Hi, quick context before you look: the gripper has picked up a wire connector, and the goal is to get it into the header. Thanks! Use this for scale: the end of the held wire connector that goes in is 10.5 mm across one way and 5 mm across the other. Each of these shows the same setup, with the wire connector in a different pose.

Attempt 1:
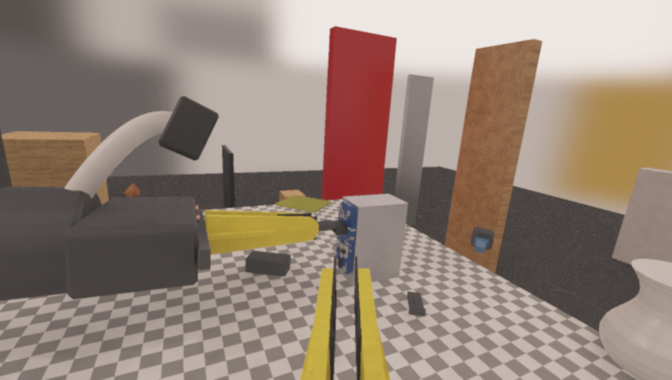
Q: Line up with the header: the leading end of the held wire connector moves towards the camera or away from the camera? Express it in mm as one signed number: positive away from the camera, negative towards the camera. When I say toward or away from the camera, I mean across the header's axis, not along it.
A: 1.7
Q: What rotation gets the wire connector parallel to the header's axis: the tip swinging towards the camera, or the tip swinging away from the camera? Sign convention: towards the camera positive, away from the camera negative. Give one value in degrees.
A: -3
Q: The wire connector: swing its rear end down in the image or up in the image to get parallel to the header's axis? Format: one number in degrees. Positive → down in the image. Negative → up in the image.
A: -3
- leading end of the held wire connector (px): (333,224)
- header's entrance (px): (333,227)
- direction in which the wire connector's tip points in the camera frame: [0.92, -0.11, 0.38]

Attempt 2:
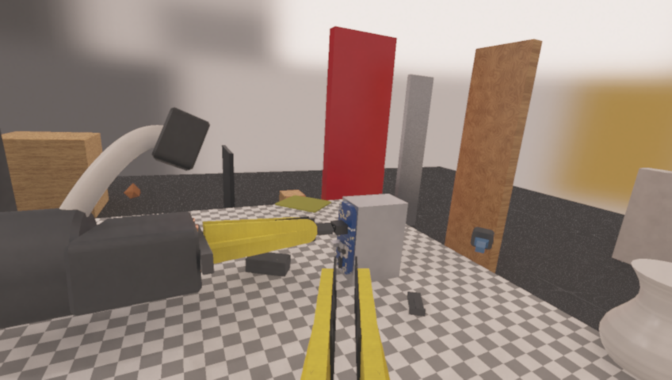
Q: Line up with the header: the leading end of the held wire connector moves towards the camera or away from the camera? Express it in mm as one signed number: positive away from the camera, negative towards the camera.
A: 0.0
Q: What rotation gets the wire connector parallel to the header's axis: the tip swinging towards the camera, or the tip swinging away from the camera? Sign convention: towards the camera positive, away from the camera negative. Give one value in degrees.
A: -3
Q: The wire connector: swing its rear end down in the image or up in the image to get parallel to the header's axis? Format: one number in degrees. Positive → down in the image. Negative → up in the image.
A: 2
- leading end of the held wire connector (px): (331,228)
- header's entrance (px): (333,227)
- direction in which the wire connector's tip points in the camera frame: [0.93, -0.03, 0.36]

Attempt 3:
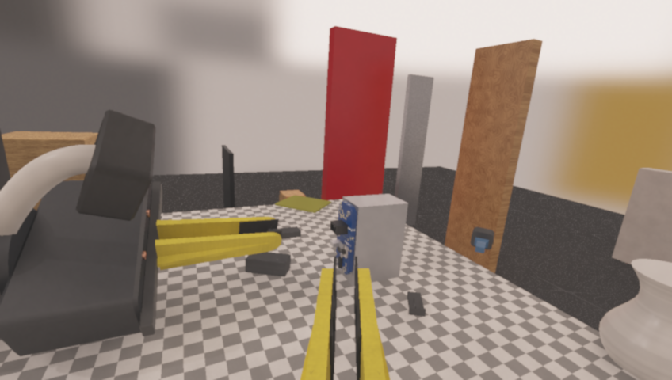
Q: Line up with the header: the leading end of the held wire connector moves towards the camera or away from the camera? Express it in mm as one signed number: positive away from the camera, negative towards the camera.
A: 0.0
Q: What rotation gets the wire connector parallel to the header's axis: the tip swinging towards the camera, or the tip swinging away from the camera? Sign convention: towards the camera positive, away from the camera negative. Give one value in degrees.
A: 0
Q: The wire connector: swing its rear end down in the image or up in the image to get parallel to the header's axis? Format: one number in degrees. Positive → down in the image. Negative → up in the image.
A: 0
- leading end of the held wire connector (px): (299,231)
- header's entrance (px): (333,227)
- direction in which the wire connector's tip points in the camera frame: [0.91, -0.05, 0.42]

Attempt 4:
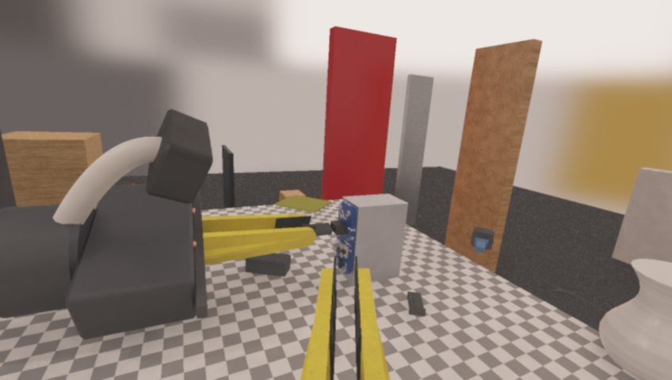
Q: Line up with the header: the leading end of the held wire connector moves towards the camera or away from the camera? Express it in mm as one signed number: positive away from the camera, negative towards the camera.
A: -1.4
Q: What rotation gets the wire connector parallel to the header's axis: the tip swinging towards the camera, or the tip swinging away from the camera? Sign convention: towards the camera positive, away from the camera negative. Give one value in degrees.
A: 0
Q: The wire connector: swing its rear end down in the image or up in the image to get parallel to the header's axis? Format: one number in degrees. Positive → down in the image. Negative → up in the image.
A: 0
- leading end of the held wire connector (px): (330,228)
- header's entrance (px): (333,227)
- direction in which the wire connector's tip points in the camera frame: [0.91, -0.05, 0.41]

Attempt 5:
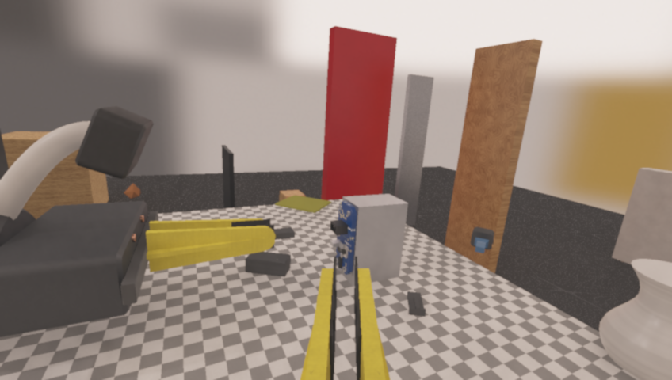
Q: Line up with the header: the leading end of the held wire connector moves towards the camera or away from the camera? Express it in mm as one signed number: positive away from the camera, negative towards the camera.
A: 0.0
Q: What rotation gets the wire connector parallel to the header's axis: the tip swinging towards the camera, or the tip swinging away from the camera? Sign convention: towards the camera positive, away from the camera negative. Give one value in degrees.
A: 0
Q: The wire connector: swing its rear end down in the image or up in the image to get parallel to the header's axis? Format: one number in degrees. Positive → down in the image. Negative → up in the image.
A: 0
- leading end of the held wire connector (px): (293,232)
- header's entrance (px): (333,227)
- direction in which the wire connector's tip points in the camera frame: [0.91, -0.05, 0.41]

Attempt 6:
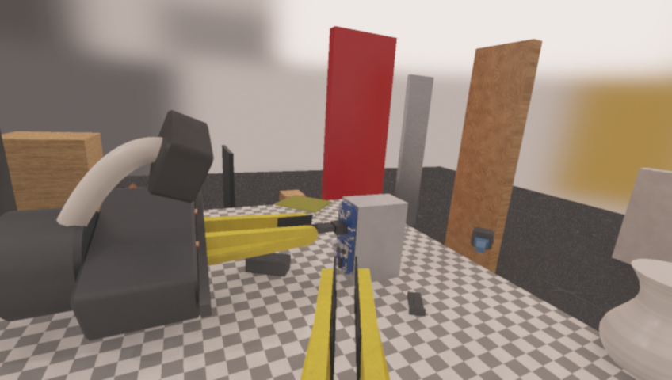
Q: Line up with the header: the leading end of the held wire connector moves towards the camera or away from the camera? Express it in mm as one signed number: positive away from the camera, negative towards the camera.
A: -1.7
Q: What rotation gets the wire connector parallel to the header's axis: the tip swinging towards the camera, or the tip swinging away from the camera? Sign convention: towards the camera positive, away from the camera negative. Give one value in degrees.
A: 2
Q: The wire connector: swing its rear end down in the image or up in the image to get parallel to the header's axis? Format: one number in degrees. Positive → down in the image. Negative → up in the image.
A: -1
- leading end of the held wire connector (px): (331,226)
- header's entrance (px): (333,227)
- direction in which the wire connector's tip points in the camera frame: [0.89, -0.06, 0.45]

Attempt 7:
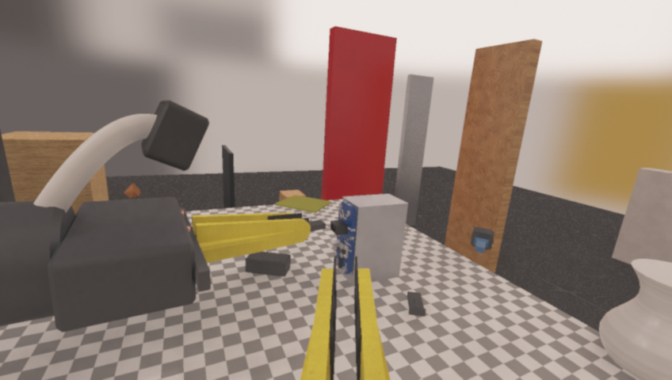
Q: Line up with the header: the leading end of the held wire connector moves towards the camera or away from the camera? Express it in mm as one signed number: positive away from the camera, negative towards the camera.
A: -1.2
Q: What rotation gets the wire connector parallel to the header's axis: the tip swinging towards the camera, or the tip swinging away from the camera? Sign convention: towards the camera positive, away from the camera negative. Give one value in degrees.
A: 5
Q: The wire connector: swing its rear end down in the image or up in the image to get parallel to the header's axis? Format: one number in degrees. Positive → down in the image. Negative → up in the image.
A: -4
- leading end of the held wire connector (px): (323,224)
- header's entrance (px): (333,227)
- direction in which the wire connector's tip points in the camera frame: [0.86, -0.12, 0.50]

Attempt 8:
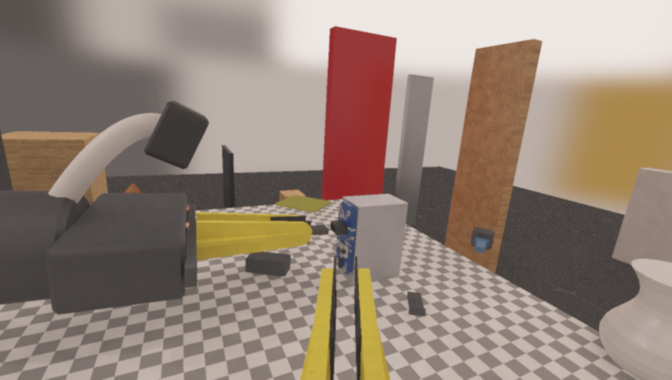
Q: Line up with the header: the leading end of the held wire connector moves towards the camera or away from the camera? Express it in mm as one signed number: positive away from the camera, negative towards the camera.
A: 1.6
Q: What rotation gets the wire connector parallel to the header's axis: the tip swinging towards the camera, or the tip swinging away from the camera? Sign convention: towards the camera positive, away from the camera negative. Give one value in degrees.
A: 1
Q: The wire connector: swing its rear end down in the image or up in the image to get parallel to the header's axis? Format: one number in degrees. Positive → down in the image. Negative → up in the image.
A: 3
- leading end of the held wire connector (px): (326,229)
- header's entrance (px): (333,227)
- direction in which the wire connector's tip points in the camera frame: [0.90, 0.00, 0.43]
